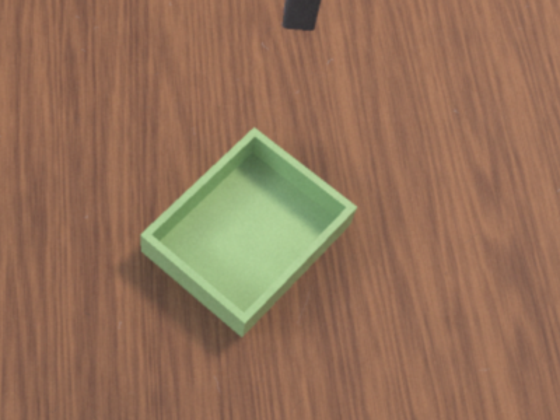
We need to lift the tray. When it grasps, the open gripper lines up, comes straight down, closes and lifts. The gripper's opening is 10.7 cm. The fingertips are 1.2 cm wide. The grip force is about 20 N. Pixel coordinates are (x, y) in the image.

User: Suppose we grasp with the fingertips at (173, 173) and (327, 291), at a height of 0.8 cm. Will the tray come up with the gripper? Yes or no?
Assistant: Yes
